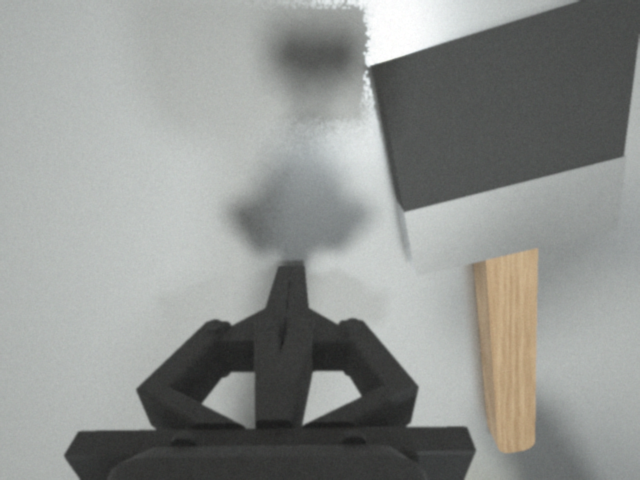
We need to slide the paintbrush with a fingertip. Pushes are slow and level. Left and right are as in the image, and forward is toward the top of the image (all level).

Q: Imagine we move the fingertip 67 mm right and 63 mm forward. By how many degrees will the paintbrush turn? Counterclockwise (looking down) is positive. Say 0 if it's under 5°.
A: -23

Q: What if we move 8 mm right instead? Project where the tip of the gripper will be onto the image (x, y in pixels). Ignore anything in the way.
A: [311, 280]
